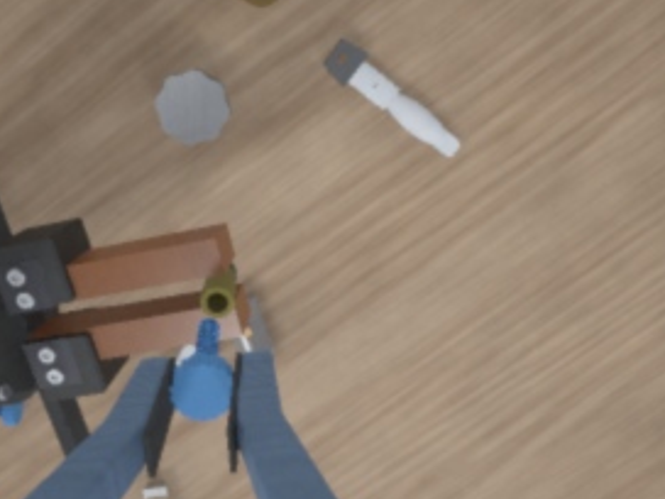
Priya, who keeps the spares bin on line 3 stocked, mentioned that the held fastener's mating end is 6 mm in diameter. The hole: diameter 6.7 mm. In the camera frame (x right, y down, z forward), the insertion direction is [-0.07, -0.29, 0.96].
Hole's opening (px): [217, 303]
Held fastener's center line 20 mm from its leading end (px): [205, 364]
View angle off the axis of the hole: 23°
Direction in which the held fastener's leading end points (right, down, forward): [-0.11, -0.31, 0.95]
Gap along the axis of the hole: 18.9 mm
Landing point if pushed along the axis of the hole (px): [213, 300]
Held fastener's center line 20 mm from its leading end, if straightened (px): [202, 363]
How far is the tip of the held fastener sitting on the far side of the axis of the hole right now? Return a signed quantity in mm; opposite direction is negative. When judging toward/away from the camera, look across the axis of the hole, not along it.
-0.7
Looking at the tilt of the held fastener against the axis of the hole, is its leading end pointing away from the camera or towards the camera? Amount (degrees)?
1° towards
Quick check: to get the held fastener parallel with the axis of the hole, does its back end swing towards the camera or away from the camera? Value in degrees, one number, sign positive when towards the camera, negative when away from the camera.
+1
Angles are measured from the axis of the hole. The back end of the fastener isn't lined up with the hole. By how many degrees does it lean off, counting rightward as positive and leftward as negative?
+2°
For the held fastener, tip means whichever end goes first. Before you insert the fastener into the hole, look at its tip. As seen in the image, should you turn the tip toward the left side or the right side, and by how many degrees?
The right side, 2 degrees
